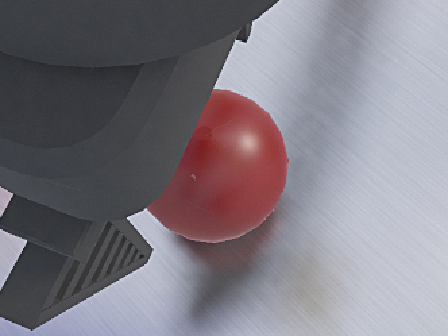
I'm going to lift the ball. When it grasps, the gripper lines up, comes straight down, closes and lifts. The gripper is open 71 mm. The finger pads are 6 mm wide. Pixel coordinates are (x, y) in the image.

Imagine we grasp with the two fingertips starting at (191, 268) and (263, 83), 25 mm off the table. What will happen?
It's held firmly, and lifts cleanly.
